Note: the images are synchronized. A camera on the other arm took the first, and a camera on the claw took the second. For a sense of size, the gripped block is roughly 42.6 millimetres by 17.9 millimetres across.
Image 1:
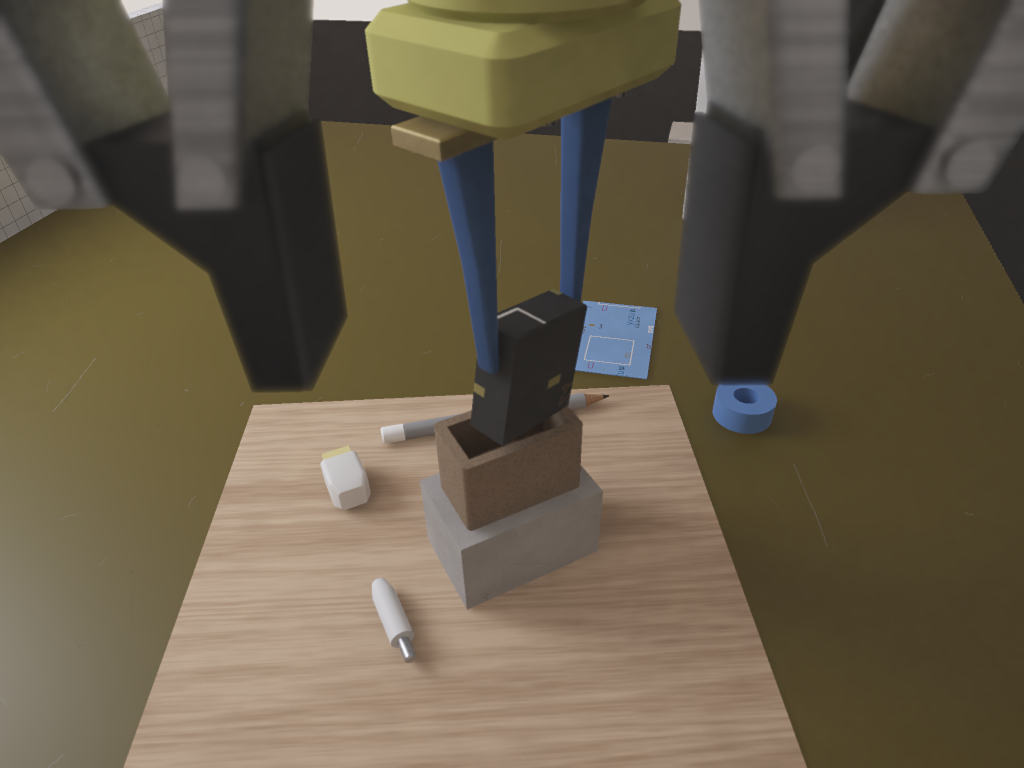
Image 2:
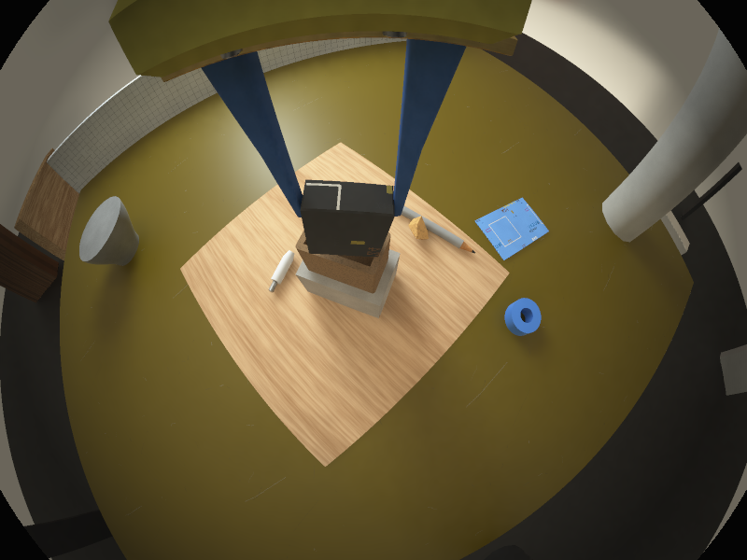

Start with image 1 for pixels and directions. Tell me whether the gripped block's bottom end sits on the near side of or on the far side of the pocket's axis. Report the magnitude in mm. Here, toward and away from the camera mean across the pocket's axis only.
Near side, 2 mm
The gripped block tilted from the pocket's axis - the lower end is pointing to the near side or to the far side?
Near side
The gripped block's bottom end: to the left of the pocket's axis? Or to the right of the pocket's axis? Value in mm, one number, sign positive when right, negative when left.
5
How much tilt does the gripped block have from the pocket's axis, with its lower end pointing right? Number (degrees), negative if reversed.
-7.7
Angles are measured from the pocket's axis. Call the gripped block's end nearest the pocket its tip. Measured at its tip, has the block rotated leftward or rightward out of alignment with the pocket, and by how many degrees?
Leftward, 7.7°
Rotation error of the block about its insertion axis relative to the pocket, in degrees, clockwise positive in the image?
-20.4
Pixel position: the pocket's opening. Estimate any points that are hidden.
(508, 424)
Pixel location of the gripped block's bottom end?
(520, 416)
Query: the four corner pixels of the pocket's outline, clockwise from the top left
(446, 426), (543, 392), (569, 422), (469, 459)
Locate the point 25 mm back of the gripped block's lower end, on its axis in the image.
(527, 367)
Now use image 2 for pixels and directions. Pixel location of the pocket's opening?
(342, 240)
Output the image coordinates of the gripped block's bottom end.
(344, 242)
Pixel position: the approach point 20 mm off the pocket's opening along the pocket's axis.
(339, 223)
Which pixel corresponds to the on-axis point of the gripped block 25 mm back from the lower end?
(346, 223)
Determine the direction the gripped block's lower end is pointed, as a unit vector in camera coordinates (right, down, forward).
[-0.14, 0.30, 0.94]
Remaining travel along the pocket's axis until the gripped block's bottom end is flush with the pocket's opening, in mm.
6 mm
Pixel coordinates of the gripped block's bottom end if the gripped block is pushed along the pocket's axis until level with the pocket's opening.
(345, 247)
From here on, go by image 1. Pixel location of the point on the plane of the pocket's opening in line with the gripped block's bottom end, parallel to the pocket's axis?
(520, 427)
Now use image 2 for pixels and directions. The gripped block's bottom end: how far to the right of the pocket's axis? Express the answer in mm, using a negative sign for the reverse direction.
1
